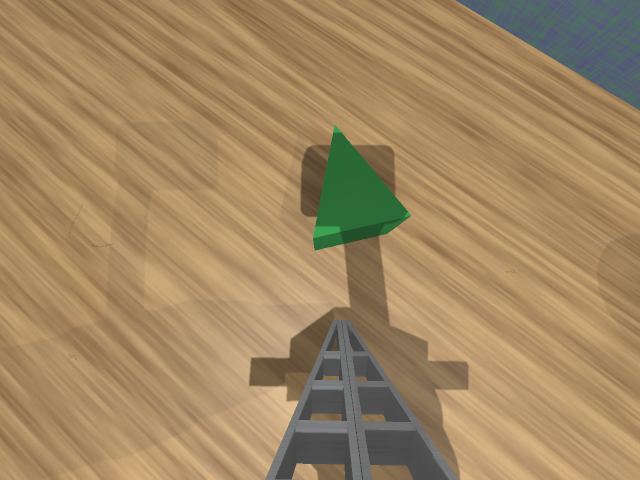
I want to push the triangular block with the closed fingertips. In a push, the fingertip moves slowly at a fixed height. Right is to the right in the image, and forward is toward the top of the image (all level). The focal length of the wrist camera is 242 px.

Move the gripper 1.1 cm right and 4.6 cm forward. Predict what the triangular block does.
It slides, and turns counterclockwise by about 10° (seen from above).
